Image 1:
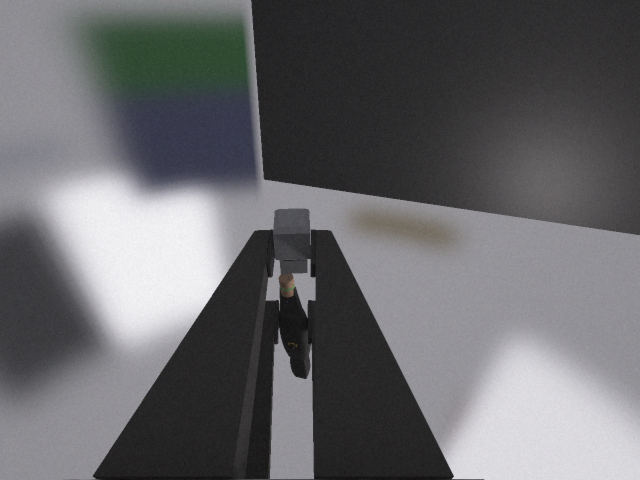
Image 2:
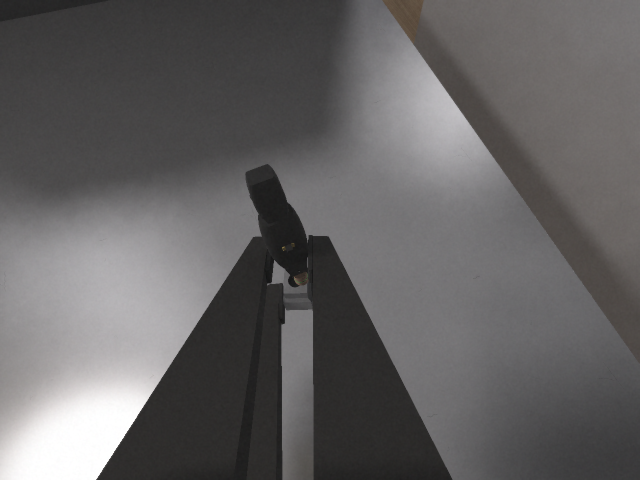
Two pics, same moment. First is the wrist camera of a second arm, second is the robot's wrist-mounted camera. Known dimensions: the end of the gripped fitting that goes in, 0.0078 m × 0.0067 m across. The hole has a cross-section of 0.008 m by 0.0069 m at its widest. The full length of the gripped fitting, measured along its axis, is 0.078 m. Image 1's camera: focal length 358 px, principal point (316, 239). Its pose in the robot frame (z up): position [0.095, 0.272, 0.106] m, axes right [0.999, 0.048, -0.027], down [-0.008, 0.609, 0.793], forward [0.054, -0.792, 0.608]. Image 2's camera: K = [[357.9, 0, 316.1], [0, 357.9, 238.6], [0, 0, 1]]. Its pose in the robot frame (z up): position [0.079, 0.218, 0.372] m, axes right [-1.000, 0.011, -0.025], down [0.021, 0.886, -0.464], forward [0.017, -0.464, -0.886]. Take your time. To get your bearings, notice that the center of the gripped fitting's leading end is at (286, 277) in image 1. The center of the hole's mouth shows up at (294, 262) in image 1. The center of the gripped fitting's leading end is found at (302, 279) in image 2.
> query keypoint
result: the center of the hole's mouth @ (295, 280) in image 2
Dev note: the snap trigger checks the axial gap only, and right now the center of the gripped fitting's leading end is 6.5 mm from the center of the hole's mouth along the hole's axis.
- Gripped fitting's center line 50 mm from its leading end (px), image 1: (297, 345)
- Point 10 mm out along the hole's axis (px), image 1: (295, 279)
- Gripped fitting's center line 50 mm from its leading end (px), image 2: (279, 225)
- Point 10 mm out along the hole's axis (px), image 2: (293, 272)
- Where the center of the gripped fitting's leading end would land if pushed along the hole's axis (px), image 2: (303, 284)
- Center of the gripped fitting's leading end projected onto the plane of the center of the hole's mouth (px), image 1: (285, 266)
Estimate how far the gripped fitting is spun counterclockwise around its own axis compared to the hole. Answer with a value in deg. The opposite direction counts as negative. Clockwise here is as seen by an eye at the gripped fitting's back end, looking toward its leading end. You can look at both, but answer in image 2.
20
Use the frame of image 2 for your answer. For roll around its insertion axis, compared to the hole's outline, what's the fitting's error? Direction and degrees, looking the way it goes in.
Counterclockwise 20°
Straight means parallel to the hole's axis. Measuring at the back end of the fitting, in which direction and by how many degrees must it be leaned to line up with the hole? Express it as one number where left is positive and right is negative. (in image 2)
-3°
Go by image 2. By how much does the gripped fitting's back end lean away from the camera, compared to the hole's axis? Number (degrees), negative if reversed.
1
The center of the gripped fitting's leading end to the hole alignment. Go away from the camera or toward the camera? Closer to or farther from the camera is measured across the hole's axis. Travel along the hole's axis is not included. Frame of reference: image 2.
Away
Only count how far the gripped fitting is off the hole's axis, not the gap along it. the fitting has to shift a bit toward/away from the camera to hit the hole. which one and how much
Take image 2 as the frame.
away, 3.0 mm
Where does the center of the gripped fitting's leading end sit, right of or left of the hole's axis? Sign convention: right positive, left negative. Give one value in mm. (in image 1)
-4.0
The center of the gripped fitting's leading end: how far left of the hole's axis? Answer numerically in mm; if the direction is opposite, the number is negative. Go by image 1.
4.0
